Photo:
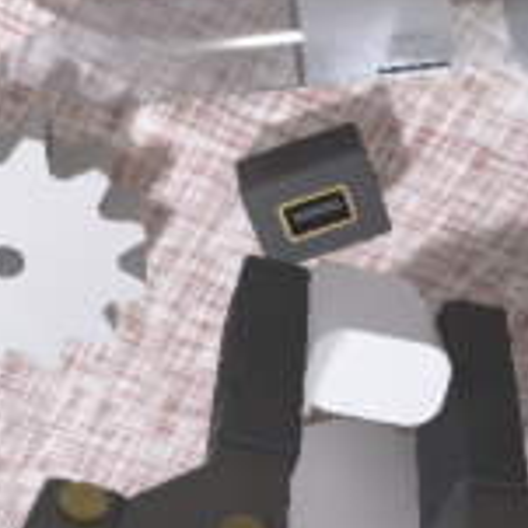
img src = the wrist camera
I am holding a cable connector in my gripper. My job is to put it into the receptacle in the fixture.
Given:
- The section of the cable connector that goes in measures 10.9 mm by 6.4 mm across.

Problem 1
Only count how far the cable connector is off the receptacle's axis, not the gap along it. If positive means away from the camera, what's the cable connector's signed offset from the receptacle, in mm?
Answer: -13.4 mm
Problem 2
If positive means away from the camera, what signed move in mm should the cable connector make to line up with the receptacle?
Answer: +13.4 mm
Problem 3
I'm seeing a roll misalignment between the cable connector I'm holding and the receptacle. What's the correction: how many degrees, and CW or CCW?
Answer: 33.8° CCW
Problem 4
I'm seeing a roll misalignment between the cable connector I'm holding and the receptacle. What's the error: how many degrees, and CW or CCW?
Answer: 33.8° CW
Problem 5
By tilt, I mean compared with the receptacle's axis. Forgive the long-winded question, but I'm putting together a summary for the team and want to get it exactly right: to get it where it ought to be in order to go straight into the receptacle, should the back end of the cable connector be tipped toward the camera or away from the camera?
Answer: Away
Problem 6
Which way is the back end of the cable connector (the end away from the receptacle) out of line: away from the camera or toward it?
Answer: Toward it
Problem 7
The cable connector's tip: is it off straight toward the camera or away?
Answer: Away, by 18.0°.
